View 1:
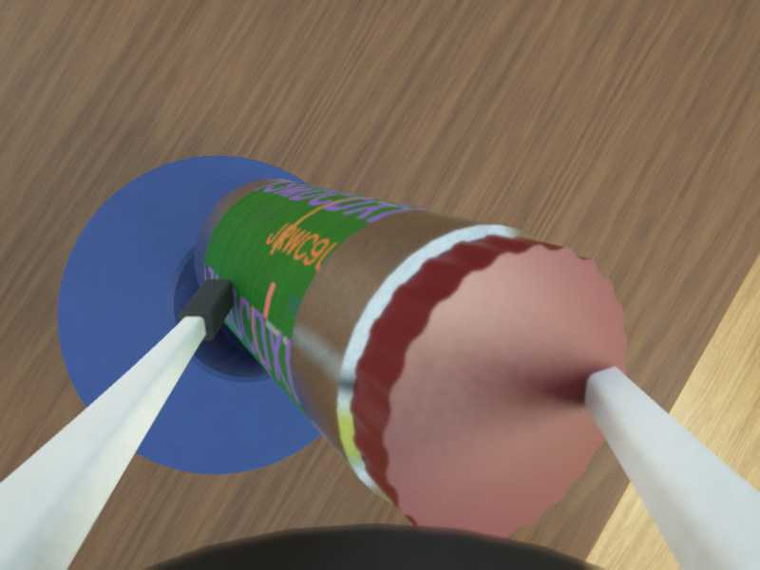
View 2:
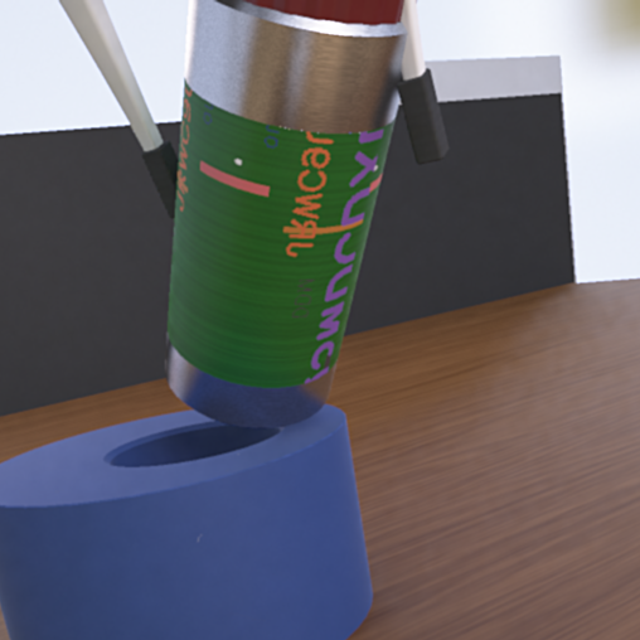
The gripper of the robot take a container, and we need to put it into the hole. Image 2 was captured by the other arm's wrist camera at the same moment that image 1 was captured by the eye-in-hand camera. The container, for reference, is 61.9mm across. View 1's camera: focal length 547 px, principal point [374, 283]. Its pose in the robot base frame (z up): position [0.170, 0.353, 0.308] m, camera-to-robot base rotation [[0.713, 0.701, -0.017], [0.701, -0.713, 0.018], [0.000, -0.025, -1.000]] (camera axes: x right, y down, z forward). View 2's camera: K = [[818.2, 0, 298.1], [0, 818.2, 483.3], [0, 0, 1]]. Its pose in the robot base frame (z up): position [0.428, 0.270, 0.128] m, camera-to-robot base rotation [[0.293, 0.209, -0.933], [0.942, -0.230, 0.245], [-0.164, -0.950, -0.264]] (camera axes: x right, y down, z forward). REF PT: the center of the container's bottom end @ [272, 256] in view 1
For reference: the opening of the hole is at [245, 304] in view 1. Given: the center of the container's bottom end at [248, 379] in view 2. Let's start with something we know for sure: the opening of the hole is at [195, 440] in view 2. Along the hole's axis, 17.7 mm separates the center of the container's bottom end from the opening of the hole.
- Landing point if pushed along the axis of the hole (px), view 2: [256, 425]
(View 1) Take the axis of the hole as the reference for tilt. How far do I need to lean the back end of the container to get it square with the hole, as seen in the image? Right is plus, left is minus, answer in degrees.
-29°
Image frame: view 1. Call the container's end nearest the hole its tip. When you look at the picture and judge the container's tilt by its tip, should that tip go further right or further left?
The tip should go further right.
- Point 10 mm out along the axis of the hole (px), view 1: [239, 304]
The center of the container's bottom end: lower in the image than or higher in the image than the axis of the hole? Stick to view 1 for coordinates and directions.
Higher
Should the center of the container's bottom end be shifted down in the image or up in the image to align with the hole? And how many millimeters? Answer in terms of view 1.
19.6 mm down
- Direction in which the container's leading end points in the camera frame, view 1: [-0.48, -0.23, 0.84]
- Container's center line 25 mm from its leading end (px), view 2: [256, 321]
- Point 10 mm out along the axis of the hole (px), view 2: [189, 413]
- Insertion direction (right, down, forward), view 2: [0.16, 0.95, 0.26]
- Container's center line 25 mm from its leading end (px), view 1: [294, 269]
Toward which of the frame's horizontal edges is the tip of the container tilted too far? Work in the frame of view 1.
Toward the top edge
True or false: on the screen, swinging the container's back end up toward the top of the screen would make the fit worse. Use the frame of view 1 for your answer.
False
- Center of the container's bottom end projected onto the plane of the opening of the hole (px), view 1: [280, 259]
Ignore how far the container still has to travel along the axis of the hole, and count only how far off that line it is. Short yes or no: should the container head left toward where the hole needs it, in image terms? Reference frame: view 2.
Yes
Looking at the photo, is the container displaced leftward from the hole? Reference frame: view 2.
No
